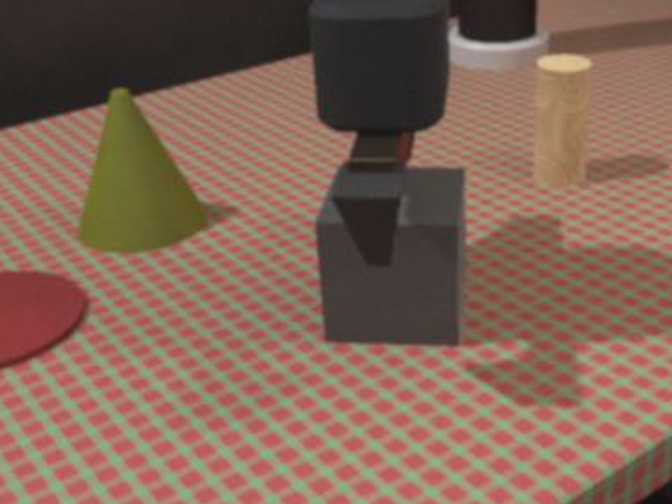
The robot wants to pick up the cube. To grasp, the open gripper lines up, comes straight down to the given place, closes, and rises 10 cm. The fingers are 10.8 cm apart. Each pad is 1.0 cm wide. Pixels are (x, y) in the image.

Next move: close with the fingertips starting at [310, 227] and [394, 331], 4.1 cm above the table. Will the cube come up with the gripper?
No.
